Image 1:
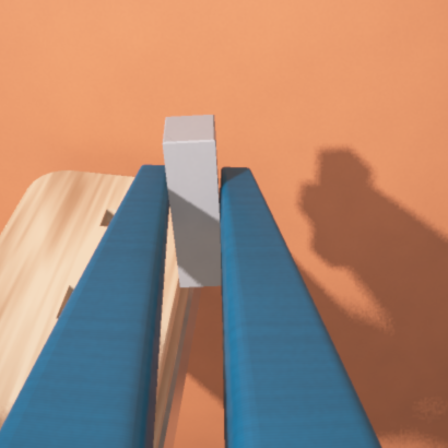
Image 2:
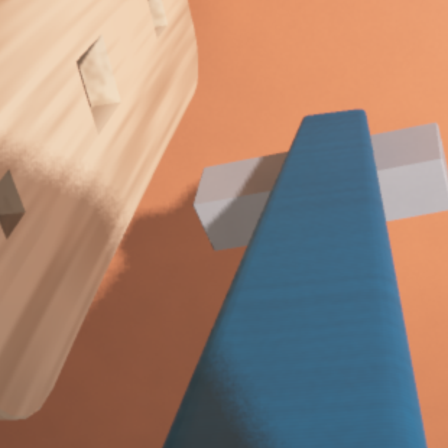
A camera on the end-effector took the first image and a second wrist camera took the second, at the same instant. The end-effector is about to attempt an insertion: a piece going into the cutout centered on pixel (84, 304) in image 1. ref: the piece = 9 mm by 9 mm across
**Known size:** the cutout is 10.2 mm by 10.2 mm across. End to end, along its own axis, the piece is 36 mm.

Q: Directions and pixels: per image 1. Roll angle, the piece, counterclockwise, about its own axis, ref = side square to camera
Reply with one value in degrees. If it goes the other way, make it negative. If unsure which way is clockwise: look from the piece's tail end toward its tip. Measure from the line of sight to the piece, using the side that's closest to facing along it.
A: -4
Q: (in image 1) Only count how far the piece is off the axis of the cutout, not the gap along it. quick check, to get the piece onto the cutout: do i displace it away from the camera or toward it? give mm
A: toward the camera, 0.6 mm
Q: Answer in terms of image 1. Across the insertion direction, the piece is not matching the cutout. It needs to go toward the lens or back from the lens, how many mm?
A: Toward the lens, 0.6 mm.
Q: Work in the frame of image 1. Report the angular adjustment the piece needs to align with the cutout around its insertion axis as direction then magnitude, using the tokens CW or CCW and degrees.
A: CW 7
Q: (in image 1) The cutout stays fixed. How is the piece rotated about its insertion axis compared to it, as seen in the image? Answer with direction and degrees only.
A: counterclockwise 7 degrees
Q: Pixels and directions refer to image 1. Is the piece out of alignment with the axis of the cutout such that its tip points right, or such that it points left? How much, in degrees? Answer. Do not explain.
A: Right, 5°
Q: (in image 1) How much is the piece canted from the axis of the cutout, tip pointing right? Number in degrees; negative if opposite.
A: +5
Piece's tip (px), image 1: x=201, y=272
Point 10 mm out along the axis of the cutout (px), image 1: x=79, y=272
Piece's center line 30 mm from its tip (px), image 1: x=191, y=154
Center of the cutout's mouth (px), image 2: x=99, y=82
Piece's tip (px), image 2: x=207, y=209
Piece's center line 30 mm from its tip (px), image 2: x=405, y=172
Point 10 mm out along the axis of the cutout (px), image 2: x=170, y=72
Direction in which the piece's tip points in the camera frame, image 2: [-0.97, 0.19, 0.14]
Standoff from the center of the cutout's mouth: 7.7 mm
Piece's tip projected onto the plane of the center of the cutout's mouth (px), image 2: x=160, y=214
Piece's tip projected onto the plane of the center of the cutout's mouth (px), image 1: x=201, y=296
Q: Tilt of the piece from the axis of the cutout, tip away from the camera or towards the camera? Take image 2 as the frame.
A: Away
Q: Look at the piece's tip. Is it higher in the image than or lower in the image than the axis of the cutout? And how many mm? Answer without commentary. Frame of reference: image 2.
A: Lower, 19.3 mm
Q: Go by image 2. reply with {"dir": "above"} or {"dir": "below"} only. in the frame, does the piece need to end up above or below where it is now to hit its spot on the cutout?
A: {"dir": "above"}
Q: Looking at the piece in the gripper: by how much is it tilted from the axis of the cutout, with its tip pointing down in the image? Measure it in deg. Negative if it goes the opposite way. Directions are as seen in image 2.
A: +4
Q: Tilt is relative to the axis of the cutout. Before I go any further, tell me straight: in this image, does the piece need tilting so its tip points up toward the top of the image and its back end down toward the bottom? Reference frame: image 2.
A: Yes
